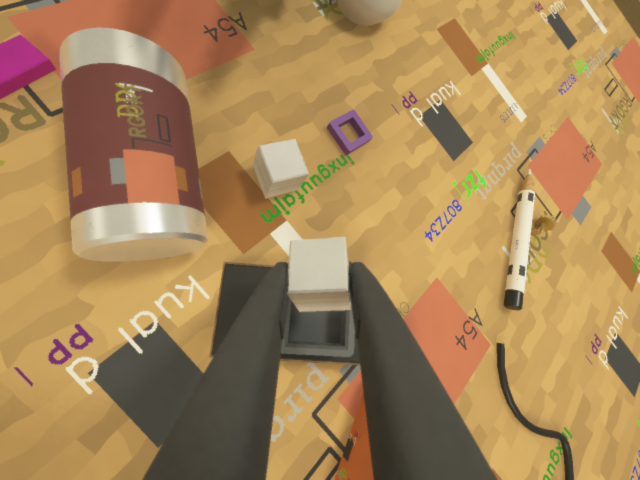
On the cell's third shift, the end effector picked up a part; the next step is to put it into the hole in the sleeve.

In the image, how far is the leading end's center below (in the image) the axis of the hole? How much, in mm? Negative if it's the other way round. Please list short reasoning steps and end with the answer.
Leading end at (324, 287), hole at (318, 315)
Gap along the axis ≈ 14.9 mm
Pushed straight in, it lands at (321, 289)
Its miss has a component of 26.2 px up in the image
Scale that way ≈ 1.96 px/mm
Offset = 26.2 / 1.96 = 13.4 mm
=> -13.4

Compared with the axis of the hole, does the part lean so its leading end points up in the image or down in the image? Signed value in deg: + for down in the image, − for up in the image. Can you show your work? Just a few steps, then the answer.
Leading end at (324, 287)
20 mm back along its center line: (319, 270)
If it were straight, that would be at (331, 283)
The difference has a component of 13.2 px up in the image
At about 2.43 px/mm, that's 13.2 / 2.43 = 5.4 mm
Its tail end leans asin(5.4 / 20) = 16° that way, so its leading end points down in the image
=> +16

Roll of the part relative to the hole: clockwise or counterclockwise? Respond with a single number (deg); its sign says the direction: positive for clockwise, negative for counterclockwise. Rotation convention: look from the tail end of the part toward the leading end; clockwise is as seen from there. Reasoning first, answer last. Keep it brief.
Across its leading end, its midline runs from (302, 288) to (347, 286)
Matched to the hole, that would run from (302, 286) to (347, 287)
So it's rolled about 4° counterclockwise
=> -4

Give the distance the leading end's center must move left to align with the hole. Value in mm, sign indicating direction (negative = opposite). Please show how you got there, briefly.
Leading end at (324, 287), hole at (318, 315)
Gap along the axis ≈ 14.9 mm
Pushed straight in, it lands at (321, 289)
Its miss has a component of 2.4 px right
Scale that way ≈ 1.9 px/mm
Offset = 2.4 / 1.9 = 1.3 mm
=> +1.3

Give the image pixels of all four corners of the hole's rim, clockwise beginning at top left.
(292, 284), (347, 289), (345, 347), (287, 343)

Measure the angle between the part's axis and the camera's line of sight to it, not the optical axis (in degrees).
21

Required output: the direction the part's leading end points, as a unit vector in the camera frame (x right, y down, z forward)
[0.13, 0.48, 0.87]

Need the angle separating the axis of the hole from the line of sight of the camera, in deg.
6
